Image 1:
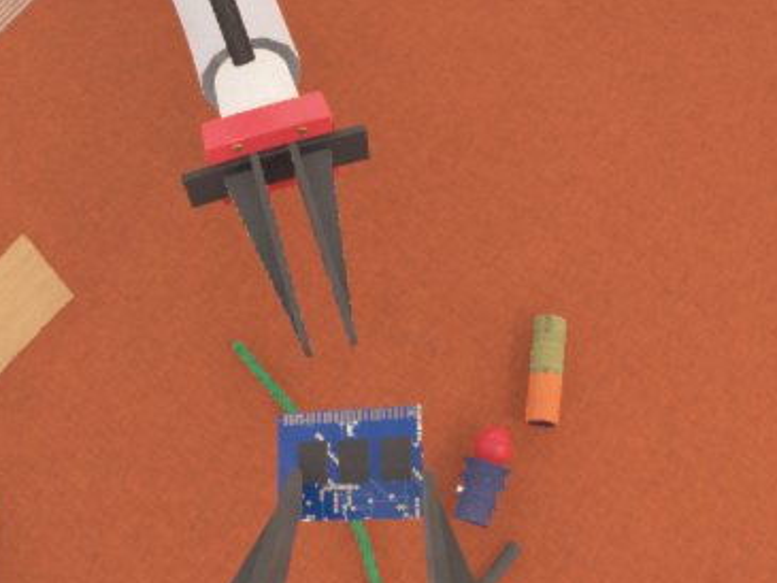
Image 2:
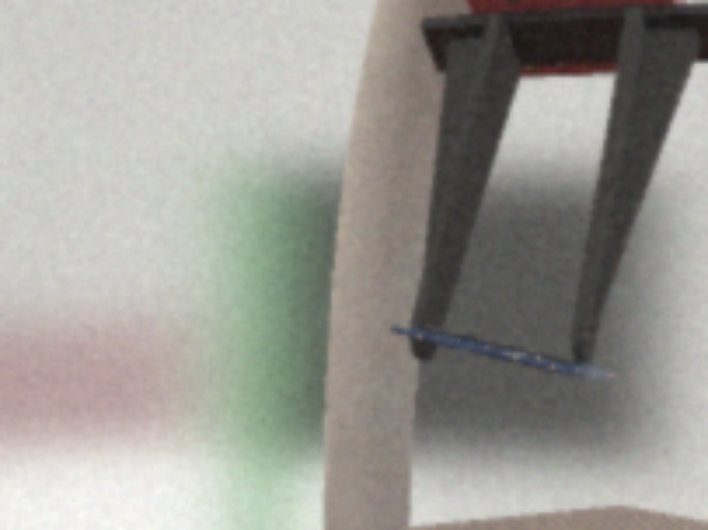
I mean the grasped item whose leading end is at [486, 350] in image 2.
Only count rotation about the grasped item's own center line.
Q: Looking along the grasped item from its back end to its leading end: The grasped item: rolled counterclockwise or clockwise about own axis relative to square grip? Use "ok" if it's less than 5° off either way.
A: Counterclockwise
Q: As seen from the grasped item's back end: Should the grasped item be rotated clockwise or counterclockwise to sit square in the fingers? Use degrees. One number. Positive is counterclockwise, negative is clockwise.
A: -12
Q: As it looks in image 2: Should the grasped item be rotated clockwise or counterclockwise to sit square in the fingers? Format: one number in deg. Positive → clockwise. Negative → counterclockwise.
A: -12
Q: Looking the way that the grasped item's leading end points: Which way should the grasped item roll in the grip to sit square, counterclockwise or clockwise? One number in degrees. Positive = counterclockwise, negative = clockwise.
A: -12
